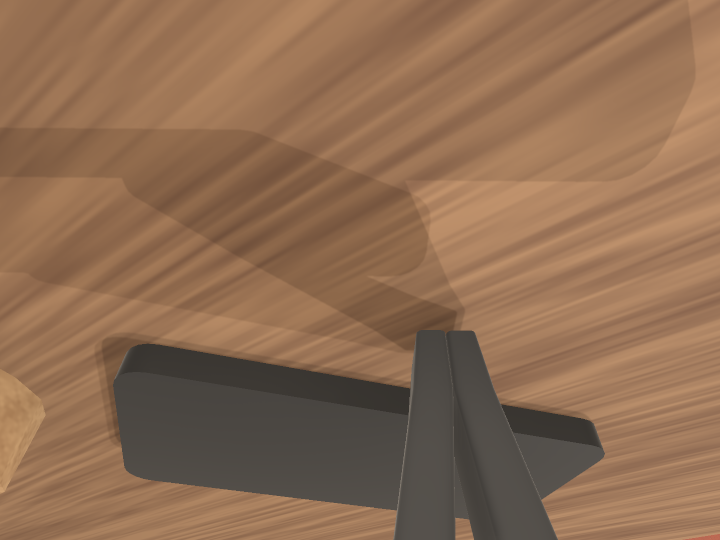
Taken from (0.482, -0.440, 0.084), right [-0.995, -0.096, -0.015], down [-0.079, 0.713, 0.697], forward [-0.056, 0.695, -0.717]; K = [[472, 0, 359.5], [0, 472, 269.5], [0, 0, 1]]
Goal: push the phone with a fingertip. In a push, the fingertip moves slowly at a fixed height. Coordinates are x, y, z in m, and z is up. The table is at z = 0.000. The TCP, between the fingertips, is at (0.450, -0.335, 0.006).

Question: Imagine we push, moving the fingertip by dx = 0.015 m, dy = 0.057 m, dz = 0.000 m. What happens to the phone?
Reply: It slides along with almost no turn.

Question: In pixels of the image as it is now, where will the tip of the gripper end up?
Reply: (366, 443)

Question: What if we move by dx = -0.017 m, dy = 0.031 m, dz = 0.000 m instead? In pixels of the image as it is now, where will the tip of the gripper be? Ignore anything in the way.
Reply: (472, 412)

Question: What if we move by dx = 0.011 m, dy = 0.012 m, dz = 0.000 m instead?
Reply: (397, 374)

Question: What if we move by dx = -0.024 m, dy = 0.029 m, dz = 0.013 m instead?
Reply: (504, 450)

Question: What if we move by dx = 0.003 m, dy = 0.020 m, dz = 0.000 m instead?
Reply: (417, 391)

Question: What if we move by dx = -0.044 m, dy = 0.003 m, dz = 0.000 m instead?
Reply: (591, 368)
